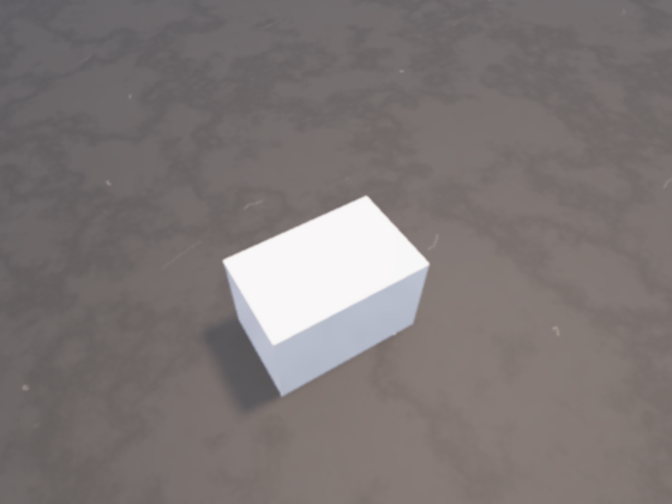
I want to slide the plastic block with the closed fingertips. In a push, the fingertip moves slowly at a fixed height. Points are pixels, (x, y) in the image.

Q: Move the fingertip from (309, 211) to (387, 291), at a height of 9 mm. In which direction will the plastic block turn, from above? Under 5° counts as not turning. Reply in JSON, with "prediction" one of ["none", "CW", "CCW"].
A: {"prediction": "CW"}
